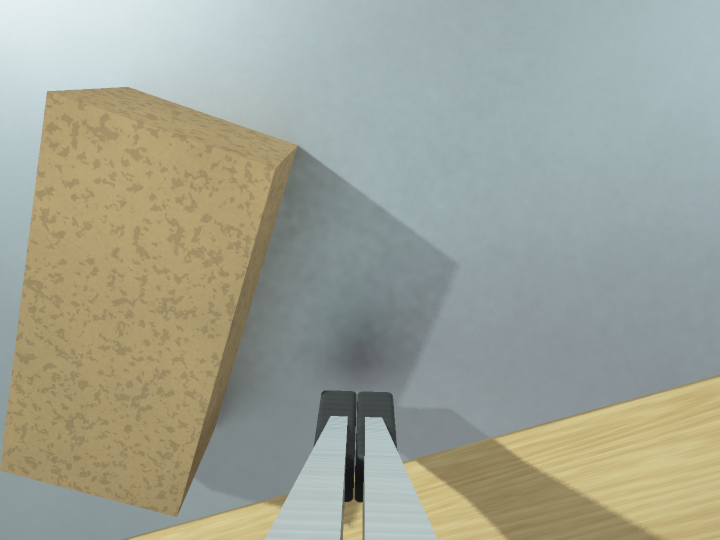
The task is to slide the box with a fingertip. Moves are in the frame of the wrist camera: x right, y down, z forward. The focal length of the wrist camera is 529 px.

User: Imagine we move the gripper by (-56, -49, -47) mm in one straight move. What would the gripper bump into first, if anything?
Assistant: The box

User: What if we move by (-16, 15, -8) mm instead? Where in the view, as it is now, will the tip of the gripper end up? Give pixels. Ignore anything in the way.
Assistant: (294, 475)
